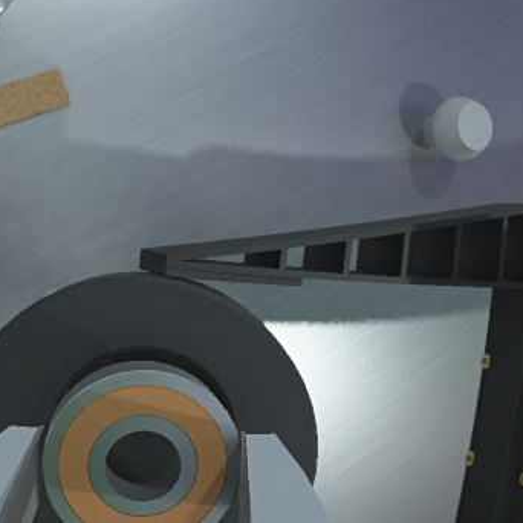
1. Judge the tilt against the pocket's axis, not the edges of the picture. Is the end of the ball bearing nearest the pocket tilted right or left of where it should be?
left
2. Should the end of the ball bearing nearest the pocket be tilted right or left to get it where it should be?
right
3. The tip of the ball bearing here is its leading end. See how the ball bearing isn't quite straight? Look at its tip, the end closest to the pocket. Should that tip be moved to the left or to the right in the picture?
Right
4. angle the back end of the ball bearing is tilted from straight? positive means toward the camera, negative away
+3°
